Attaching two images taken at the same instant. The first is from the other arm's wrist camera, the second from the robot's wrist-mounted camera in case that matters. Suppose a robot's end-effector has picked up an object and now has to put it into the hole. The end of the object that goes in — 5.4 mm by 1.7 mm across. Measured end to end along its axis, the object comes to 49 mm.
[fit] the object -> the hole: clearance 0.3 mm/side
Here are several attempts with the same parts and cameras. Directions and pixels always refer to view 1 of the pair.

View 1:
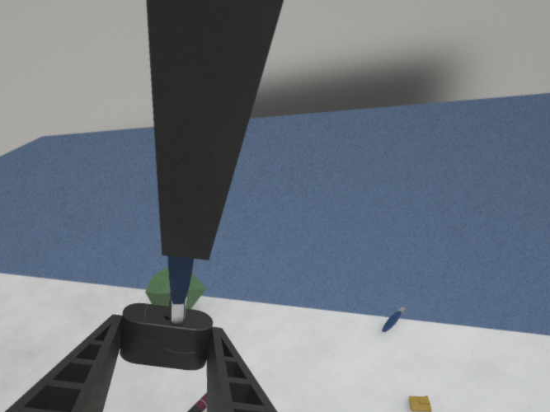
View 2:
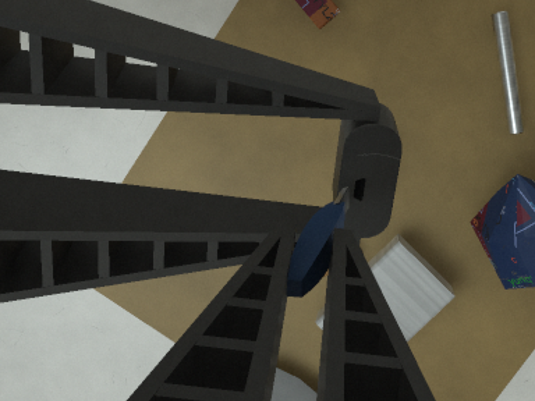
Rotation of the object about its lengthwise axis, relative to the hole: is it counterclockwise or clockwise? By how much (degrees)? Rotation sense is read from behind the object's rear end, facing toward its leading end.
counterclockwise, 8°

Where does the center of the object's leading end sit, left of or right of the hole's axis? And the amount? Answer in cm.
right, 0.15 cm

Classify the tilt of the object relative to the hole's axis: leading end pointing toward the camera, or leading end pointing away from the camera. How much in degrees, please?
away, 15°
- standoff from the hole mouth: 0.04 cm

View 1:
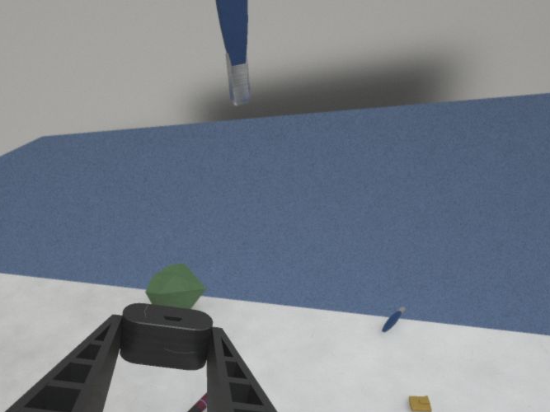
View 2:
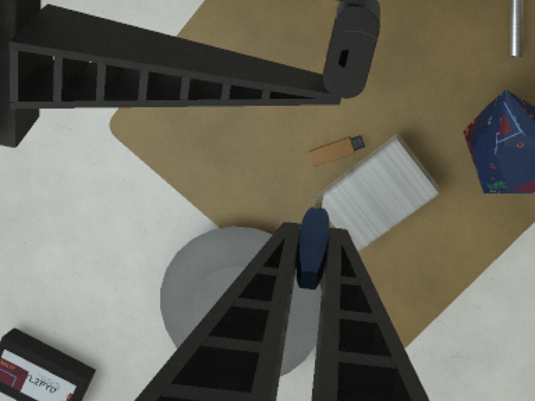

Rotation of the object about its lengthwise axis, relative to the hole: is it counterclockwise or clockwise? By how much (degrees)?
counterclockwise, 6°

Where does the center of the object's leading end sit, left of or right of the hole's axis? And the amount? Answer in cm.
right, 1.05 cm

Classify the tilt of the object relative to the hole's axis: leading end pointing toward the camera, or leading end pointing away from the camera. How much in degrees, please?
away, 2°
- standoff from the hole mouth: 6.64 cm

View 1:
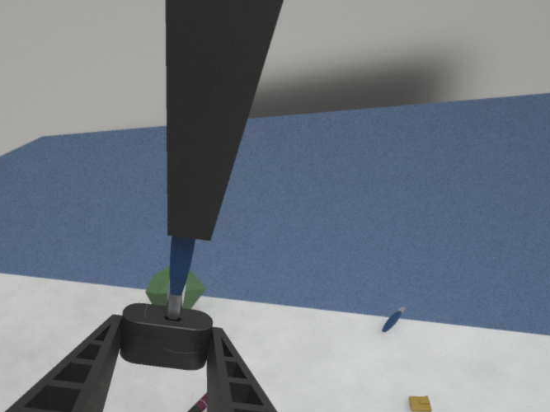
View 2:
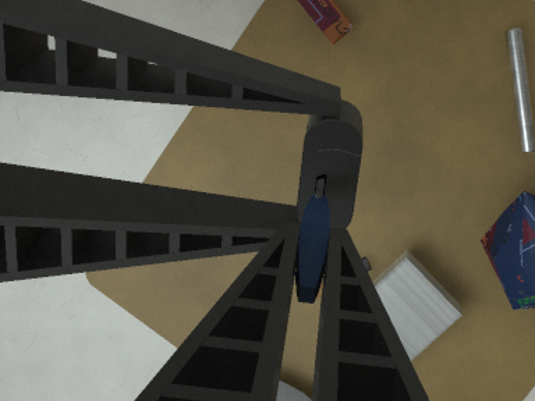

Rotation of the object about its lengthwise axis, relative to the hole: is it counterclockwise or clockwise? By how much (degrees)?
0°

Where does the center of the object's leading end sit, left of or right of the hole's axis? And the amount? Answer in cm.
0.00 cm

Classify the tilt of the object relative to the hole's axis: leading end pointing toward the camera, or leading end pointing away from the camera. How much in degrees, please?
0°
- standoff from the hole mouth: 0.01 cm

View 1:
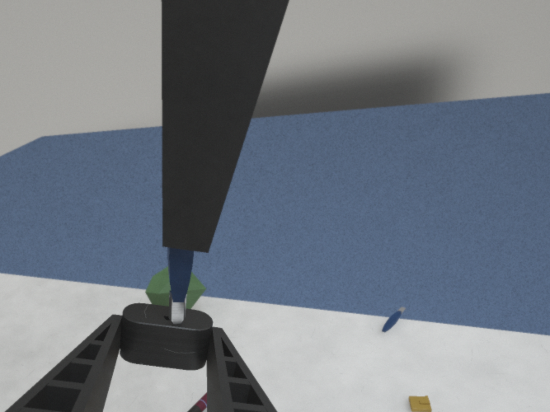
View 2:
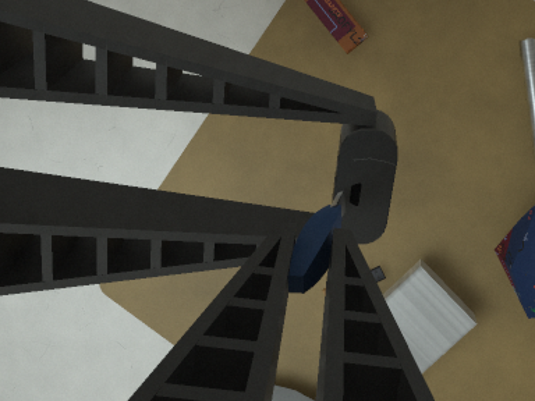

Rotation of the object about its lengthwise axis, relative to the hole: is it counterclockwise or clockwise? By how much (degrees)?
counterclockwise, 10°

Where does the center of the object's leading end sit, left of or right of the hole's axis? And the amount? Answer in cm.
right, 0.15 cm

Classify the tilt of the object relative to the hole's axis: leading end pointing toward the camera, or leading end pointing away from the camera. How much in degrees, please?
away, 9°
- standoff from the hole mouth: 0.04 cm
